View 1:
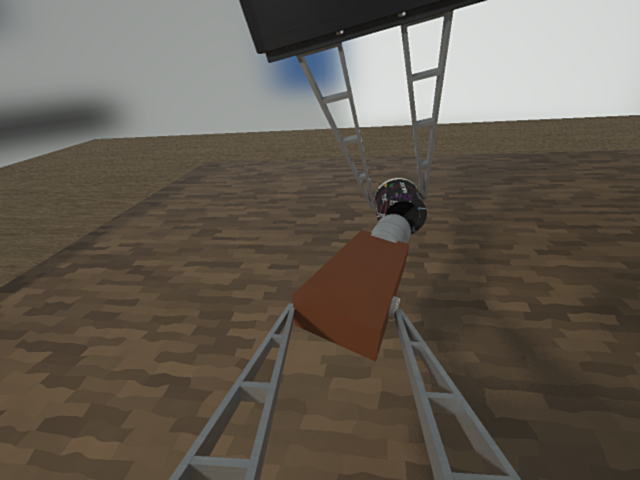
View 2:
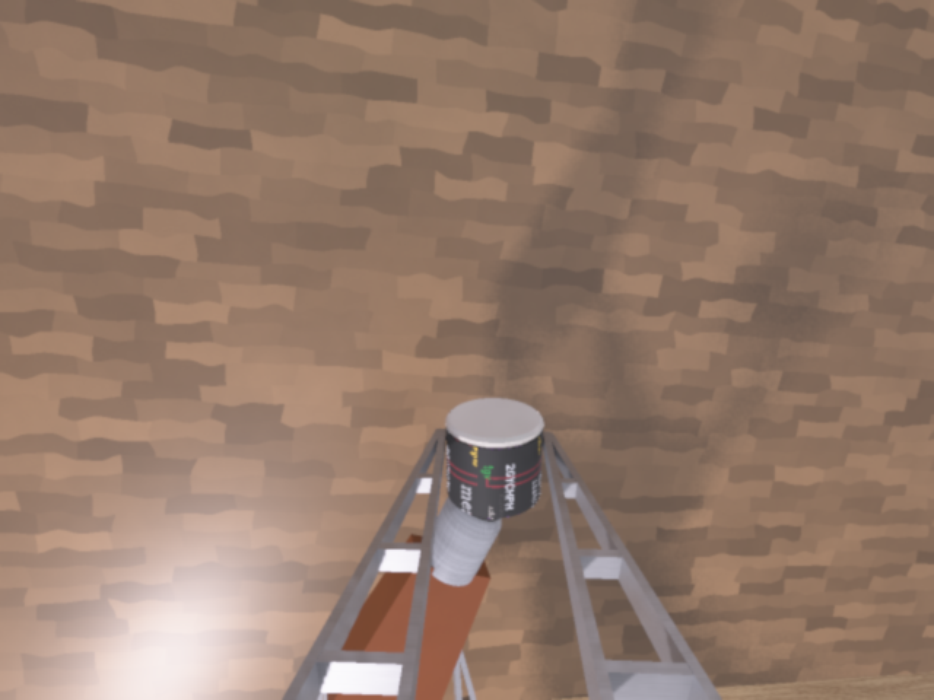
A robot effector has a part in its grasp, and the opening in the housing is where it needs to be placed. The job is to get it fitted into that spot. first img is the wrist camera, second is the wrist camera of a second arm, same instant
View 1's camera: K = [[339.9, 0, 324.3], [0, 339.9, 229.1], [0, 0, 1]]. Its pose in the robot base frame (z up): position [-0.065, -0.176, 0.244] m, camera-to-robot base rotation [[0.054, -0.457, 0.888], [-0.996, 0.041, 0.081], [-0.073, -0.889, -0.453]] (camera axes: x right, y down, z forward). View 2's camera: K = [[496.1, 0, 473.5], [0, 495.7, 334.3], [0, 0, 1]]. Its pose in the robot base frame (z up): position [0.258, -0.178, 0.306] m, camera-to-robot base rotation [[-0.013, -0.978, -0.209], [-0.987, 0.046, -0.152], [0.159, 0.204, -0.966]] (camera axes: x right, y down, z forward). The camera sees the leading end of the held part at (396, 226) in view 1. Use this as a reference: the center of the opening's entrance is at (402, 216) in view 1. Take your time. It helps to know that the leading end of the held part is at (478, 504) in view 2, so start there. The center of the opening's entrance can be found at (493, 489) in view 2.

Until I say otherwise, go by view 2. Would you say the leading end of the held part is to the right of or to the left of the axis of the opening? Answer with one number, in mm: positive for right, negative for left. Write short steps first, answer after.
Tip at (478, 504), opening at (493, 489)
Gap along the axis ≈ 8.0 mm
Pushed straight in, it lands at (478, 486)
Its miss has a component of 15.0 px left
Scale that way ≈ 2.61 px/mm
Offset = 15.0 / 2.61 = 5.7 mm
So: -5.7
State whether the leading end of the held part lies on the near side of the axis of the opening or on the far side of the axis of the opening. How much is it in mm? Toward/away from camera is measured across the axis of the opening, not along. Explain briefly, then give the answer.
View 2: tip at (478, 504), opening at (493, 489)
View 1: tip at (396, 226), opening at (402, 216)
Let g be the gap along the axis, d the offset away from view 2's camera, and s the offset to the right in view 2
s ≈ -5.8 mm
In view 2 it looks 5.5 mm out along the axis: 0.83 g - 0.55 d - 0.01 s = 5.5
In view 1 it looks 5.4 mm out along the axis: 0.51 g + 0.86 d + 0.08 s = 5.4
Solving: g = 8.0 mm, d = 2.1 mm
So: 2.1 mm to the far side
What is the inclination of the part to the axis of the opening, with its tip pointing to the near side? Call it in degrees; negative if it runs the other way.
-3
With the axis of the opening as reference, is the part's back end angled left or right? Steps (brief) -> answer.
Tip at (478, 504)
50 mm back along its center line: (426, 601)
If it were straight, that would be at (478, 607)
The difference has a component of 51.2 px left
At about 2.4 px/mm, that's 51.2 / 2.4 = 21.3 mm
Its back end leans asin(21.3 / 50) = 25° that way, so its tip points right
So: left
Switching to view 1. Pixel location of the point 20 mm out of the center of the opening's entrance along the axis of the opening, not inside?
(406, 231)
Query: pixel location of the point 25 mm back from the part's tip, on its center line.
(384, 245)
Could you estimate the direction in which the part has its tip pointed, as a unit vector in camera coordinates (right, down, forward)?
[0.47, -0.52, 0.72]
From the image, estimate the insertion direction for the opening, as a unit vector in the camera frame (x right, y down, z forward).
[0.05, -0.52, 0.85]
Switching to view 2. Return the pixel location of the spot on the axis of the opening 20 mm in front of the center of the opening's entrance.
(493, 533)
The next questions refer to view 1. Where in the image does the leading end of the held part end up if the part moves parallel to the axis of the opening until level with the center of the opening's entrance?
(394, 220)
